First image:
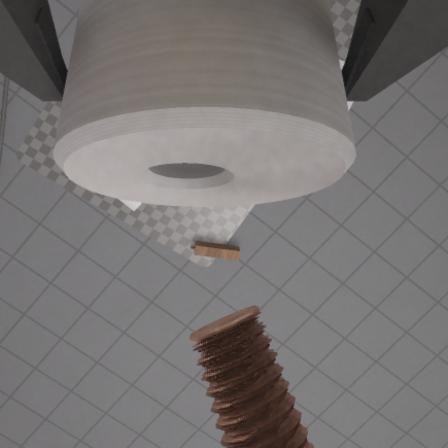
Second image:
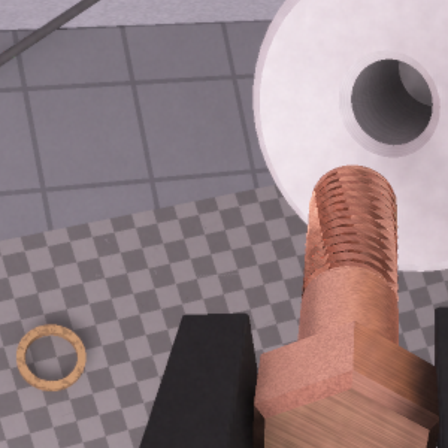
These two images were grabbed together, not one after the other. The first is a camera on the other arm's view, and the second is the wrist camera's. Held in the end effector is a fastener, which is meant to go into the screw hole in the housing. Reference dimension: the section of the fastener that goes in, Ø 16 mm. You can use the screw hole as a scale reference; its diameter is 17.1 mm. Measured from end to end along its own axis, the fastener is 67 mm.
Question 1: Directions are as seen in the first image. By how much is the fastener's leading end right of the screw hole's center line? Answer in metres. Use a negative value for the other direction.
0.0079
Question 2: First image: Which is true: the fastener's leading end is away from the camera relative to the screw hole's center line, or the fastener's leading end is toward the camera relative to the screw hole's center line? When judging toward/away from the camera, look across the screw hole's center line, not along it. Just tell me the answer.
Away
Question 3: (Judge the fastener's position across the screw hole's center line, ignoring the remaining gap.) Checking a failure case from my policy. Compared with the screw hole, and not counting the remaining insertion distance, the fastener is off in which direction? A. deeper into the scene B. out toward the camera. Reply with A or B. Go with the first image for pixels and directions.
A
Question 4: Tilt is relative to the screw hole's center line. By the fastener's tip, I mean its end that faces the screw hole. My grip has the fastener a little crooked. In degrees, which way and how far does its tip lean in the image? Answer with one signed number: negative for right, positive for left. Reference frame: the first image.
21°
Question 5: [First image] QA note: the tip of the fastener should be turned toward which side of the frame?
Right
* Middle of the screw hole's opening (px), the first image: (186, 177)
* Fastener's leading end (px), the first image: (223, 319)
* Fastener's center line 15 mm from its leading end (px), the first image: (253, 404)
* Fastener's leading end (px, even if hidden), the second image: (353, 201)
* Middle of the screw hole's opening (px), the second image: (388, 105)
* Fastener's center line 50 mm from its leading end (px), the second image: (347, 379)
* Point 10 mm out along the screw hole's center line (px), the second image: (374, 116)
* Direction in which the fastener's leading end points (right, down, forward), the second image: [-0.04, -0.67, 0.75]
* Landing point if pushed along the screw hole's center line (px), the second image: (394, 162)
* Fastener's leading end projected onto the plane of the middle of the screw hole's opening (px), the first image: (220, 186)
